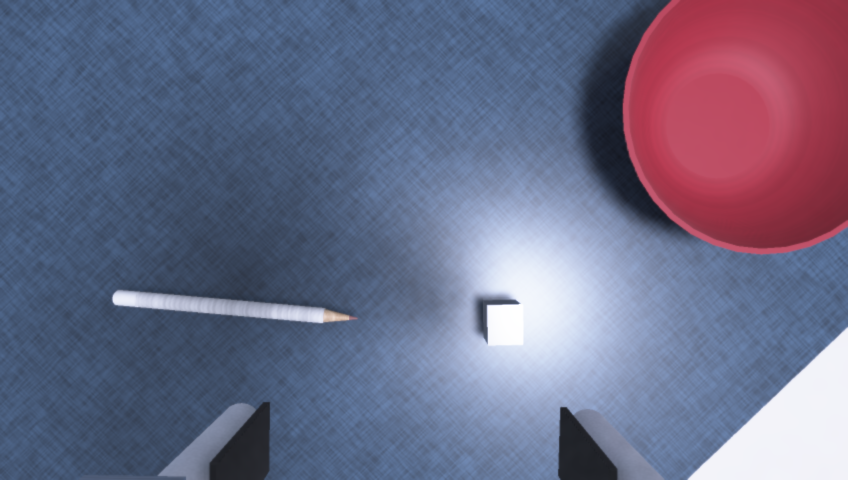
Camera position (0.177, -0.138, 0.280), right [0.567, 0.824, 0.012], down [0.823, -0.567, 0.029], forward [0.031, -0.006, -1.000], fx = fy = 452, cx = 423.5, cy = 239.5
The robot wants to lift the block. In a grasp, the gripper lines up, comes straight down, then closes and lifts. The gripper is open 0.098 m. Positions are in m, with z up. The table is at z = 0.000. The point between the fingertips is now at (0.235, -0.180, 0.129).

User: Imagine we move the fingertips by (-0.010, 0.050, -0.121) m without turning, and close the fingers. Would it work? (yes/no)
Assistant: no

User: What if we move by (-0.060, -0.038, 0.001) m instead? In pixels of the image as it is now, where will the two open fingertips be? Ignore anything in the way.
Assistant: (69, 356) and (365, 361)

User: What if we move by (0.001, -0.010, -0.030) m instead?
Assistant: (275, 419) and (516, 423)

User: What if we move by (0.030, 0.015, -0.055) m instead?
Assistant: (372, 415) and (584, 419)
